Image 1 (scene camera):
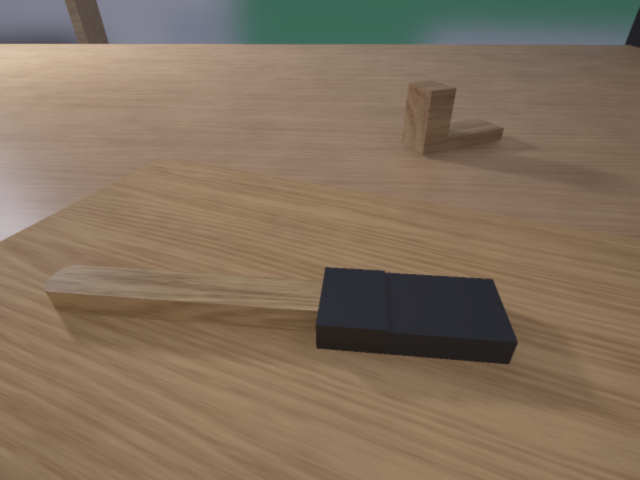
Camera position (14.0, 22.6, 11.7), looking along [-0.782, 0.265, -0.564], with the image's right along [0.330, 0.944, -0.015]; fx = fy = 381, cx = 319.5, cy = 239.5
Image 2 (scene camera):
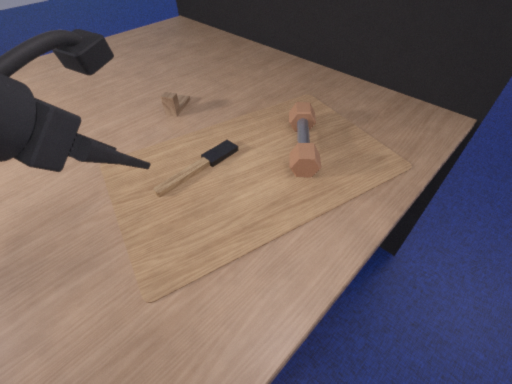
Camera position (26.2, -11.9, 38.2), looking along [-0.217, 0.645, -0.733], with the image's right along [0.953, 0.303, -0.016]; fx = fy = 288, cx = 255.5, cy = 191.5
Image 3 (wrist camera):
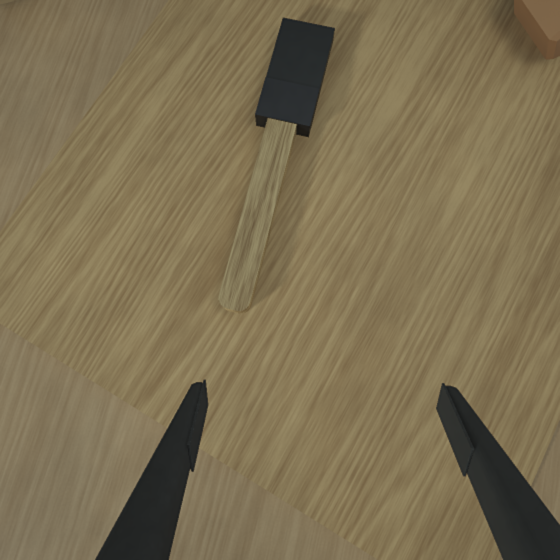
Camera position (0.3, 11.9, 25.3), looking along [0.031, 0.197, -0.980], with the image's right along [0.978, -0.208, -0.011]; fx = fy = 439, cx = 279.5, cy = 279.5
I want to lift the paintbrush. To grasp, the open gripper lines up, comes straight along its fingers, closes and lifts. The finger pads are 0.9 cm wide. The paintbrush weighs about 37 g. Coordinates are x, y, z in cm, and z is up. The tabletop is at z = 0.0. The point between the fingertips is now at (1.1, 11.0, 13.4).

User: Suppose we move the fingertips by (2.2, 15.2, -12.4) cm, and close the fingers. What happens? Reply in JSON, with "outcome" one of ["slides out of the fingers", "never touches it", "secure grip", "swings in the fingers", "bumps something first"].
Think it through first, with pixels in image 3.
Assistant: Open fingertips: (233, 123) and (333, 124)
Their height above the table: 0.9 cm
Way in: clear.
The fingers overlap it by 0.7 cm from their tips.
Width at the pads: 2.8 cm
Once gripped, the pads press on it about 15° from head-on.
Weight: about 37 g
Center of mass: (278, 139)
The pads can hold that.
Answer: {"outcome": "secure grip"}

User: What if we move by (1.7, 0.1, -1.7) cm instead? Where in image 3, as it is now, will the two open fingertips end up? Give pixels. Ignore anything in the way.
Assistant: (270, 373) and (471, 376)

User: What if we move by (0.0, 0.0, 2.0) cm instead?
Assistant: (191, 397) and (469, 401)

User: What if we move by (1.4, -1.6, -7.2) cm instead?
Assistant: (276, 414) and (422, 416)

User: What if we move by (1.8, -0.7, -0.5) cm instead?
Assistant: (279, 403) and (504, 406)
